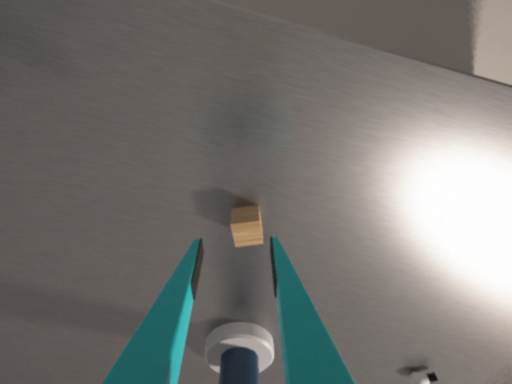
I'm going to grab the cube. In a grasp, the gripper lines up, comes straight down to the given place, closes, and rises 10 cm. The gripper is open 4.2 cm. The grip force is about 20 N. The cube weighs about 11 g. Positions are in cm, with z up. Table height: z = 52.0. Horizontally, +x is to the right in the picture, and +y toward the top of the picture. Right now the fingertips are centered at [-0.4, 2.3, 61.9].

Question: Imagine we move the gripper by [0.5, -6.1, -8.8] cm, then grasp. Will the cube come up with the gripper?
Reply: Yes

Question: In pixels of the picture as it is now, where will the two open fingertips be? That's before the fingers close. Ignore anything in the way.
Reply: [225, 235] and [267, 234]

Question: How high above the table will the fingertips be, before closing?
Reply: 1.1 cm

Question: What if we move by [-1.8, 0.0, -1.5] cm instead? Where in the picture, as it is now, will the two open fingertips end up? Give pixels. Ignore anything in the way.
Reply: [178, 231] and [241, 230]

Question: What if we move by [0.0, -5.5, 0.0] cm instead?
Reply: [209, 305] and [268, 303]

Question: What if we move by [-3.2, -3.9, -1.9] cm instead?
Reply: [168, 269] and [225, 268]

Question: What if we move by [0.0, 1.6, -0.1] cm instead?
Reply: [200, 223] and [270, 222]

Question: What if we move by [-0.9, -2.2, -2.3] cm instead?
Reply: [197, 248] and [254, 246]

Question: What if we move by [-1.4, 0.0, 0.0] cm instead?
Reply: [181, 245] and [248, 244]

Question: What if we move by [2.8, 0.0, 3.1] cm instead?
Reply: [247, 282] and [325, 280]

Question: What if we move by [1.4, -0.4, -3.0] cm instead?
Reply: [228, 222] and [286, 221]
